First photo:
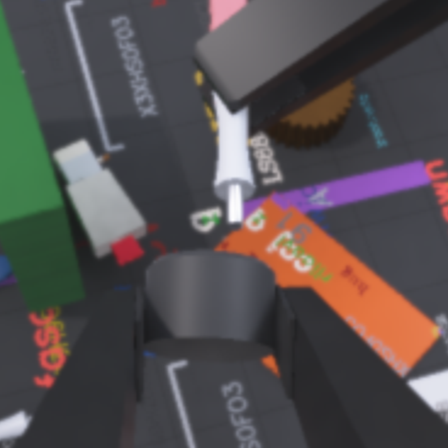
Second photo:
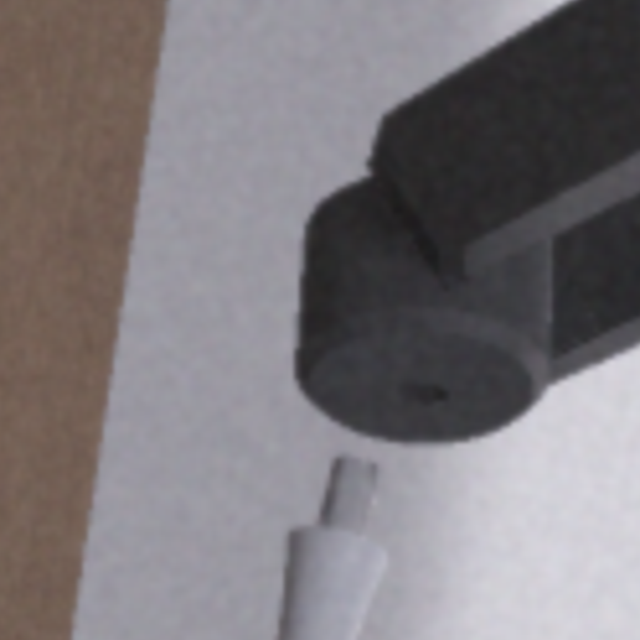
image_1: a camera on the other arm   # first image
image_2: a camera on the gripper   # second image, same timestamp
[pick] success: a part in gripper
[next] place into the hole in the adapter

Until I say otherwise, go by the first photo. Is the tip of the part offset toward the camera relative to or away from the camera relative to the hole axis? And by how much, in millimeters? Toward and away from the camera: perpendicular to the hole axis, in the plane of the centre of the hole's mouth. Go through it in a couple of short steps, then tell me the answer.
The first photo: leading end at [235, 226], hole at [208, 267]
The second photo: leading end at [356, 464], hole at [420, 394]
Let g be the gap along the axis, d the offset away from the first photo's camera, and s the offset to the right in the first photo
s ≈ 4.9 mm
In the first photo it looks 8.4 mm out along the axis: 0.96 g - 0.28 d = 8.4
In the second photo it looks -5.5 mm across the axis (right is positive): -1.0 d + 0.05 s = -5.5
Solving: g = 10.4 mm, d = 5.7 mm
Final answer: 5.7 mm away
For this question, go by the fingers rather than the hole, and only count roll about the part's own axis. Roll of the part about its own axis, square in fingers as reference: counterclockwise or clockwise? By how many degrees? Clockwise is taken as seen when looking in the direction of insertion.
1° counterclockwise
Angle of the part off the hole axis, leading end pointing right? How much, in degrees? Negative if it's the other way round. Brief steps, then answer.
Leading end at [235, 226]
50 mm back along its center line: [229, 26]
If it were straight, that would be at [243, 2]
The difference has a component of 12.2 px left
At about 4.63 px/mm, that's 12.2 / 4.63 = 2.6 mm
Its back end leans asin(2.6 / 50) = 3° that way, so its leading end points right
Final answer: 3
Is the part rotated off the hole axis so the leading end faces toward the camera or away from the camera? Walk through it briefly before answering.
Leading end at [235, 226]
50 mm back along its center line: [229, 26]
If it were straight, that would be at [243, 2]
The difference has a component of 21.6 px away from the camera
At about 2.63 px/mm, that's 21.6 / 2.63 = 8.2 mm
Its back end leans asin(8.2 / 50) = 9° that way, so its leading end points toward the camera
Final answer: toward
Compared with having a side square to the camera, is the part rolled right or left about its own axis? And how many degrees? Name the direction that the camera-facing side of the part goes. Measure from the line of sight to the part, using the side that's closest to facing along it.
Can't tell exactly from this view: probably between 43° left and 8° right. I'd look again from closer, or from another side.
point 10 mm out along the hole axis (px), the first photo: [210, 217]
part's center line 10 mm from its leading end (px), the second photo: [333, 565]
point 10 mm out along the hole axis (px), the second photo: [416, 489]
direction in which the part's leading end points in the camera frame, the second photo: [0.22, -0.94, 0.26]
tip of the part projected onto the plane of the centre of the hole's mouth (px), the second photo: [362, 363]
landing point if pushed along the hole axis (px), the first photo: [234, 276]
